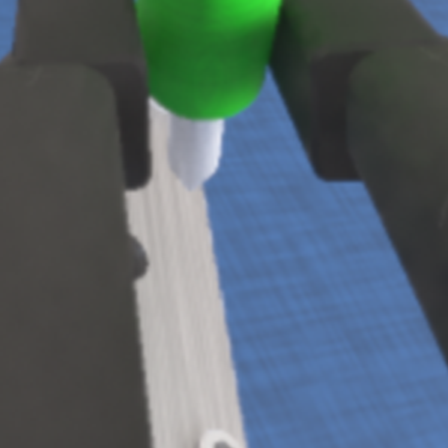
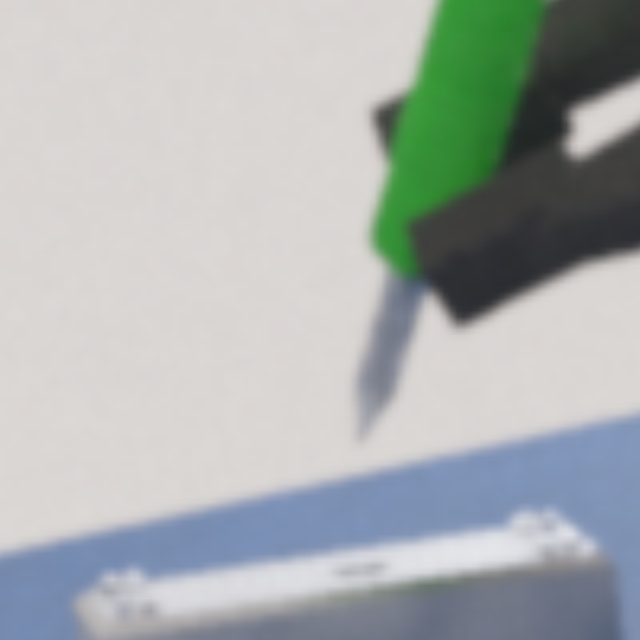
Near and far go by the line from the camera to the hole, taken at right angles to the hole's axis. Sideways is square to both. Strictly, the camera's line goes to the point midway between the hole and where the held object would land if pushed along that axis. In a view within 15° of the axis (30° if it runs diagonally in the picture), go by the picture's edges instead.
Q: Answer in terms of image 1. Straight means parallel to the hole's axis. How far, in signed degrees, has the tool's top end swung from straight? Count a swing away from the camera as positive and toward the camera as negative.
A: -31°
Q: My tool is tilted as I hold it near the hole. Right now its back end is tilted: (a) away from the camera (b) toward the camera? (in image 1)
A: b
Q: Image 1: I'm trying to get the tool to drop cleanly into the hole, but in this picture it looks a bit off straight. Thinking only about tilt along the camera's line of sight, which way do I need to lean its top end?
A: Away from the camera
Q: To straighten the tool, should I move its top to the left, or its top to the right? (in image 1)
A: Top to the right
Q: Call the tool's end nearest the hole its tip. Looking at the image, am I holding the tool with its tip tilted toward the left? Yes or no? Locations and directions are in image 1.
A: No
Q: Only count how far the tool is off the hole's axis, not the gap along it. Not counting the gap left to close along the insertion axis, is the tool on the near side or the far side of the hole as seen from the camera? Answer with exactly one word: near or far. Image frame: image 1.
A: near
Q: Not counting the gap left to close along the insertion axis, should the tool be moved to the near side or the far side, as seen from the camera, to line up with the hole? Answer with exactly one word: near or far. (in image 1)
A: far
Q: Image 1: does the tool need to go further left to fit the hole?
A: yes
